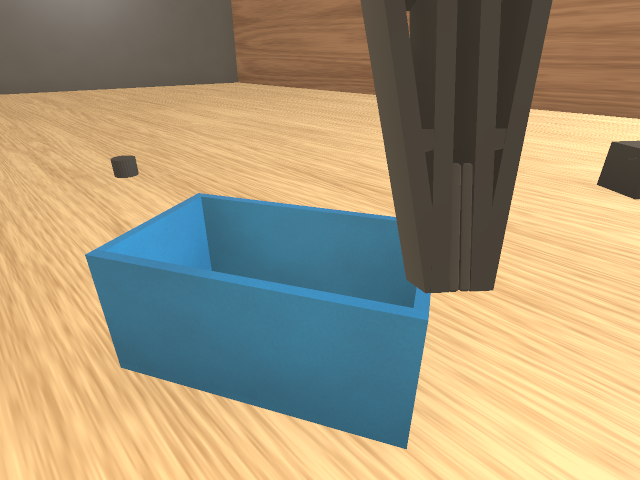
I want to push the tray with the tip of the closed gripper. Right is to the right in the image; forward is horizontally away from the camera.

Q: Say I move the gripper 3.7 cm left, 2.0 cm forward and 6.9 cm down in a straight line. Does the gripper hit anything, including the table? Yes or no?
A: Yes
